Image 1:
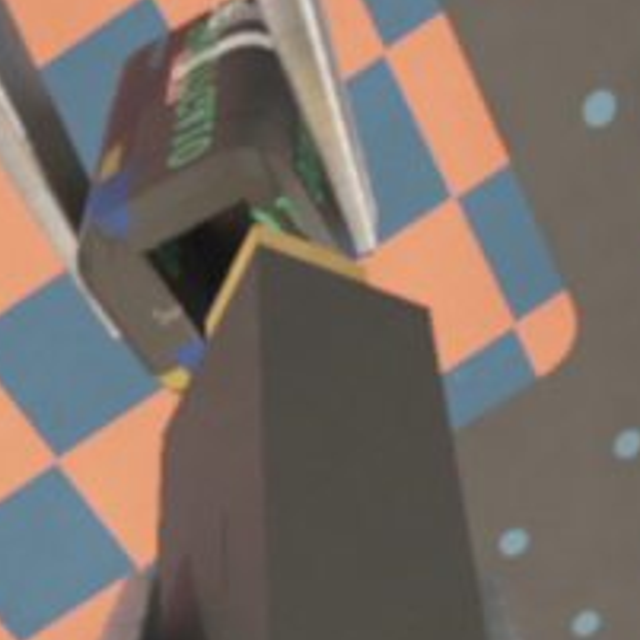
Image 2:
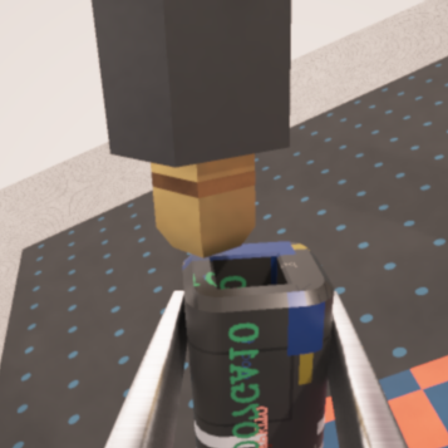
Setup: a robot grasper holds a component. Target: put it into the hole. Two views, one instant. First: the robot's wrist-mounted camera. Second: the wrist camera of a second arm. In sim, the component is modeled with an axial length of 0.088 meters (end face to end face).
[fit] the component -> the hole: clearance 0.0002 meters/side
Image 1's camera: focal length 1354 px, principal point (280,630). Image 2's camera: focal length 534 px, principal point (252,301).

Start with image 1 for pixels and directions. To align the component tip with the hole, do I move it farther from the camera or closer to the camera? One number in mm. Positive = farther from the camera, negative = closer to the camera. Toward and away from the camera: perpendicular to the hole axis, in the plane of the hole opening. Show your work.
Image 1: tip at (284,273), hole at (223,277)
Image 2: tip at (206,246), hole at (248,269)
Let g be the gap along the axis, d the offset away from image 1's camera, and s the offset to the right in image 1
s ≈ 7.7 mm
In image 1 it looks -1.1 mm out along the axis: 0.5 g + 0.87 d - 0.04 s = -1.1
In image 2 it looks 5.0 mm out along the axis: 0.9 g + 0.4 d + 0.19 s = 5.0
Solving: g = 5.8 mm, d = -4.3 mm
So: 4.3

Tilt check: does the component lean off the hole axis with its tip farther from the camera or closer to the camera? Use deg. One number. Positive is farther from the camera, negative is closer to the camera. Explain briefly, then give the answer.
Tip at (284,273)
50 mm back along its center line: (300,562)
If it were straight, that would be at (282,534)
The difference has a component of 28.1 px farther from the camera
At about 7.71 px/mm, that's 28.1 / 7.71 = 3.6 mm
Its tail end leans asin(3.6 / 50) = 4° that way, so its tip points closer to the camera
So: -4

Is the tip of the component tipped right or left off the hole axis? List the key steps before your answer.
Tip at (284,273)
50 mm back along its center line: (300,562)
If it were straight, that would be at (282,534)
The difference has a component of 19.9 px right
At about 10.14 px/mm, that's 19.9 / 10.14 = 2.0 mm
Its tail end leans asin(2.0 / 50) = 2° that way, so its tip points left
So: Left

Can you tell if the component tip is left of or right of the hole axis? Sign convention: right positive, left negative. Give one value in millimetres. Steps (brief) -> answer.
Tip at (284,273), hole at (223,277)
Gap along the axis ≈ 5.8 mm
Pushed straight in, it lands at (285,250)
Its miss has a component of 60.3 px right
Scale that way ≈ 7.81 px/mm
Offset = 60.3 / 7.81 = 7.7 mm
So: 7.7
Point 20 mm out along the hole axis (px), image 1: (217,363)
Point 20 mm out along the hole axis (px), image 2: (247,179)
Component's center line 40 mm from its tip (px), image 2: (195,36)
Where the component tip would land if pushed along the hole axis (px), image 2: (208,271)

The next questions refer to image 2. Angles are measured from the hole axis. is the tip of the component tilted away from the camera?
no

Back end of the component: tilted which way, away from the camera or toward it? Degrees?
Away from the camera, 5°
